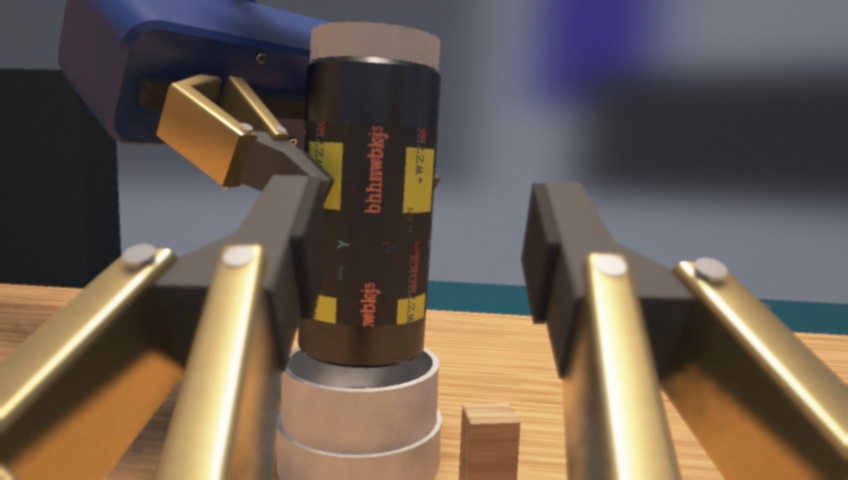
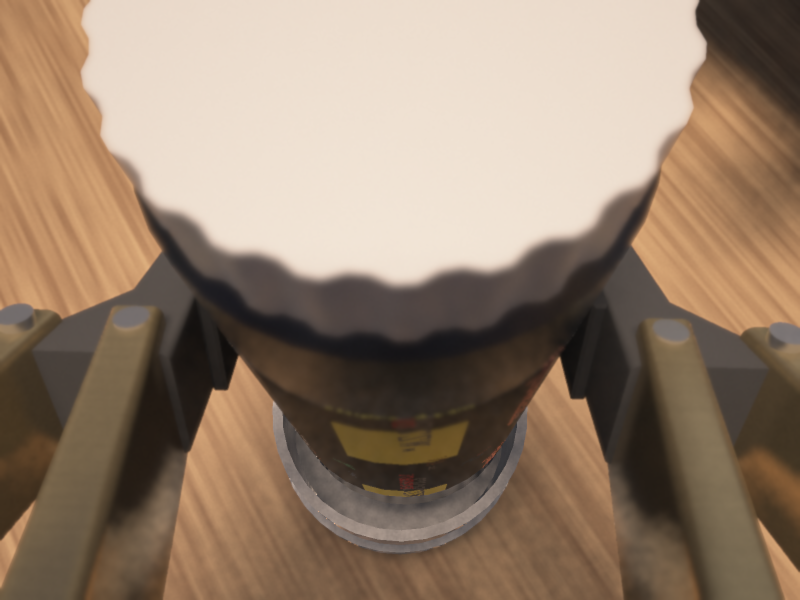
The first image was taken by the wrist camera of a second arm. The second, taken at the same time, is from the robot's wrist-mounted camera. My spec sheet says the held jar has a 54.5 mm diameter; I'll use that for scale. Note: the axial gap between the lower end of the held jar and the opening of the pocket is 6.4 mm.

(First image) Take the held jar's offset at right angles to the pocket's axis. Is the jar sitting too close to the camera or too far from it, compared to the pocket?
Too close
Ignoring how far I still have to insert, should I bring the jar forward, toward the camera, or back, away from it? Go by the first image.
I should bring it back.
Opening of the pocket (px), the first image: (361, 360)
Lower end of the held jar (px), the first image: (361, 347)
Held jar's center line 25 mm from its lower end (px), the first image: (364, 291)
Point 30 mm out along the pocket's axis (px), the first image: (362, 293)
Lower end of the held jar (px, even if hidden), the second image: (405, 396)
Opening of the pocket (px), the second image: (400, 406)
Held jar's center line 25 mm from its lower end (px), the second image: (404, 368)
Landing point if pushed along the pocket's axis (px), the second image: (405, 402)
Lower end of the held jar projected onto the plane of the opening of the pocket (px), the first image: (361, 361)
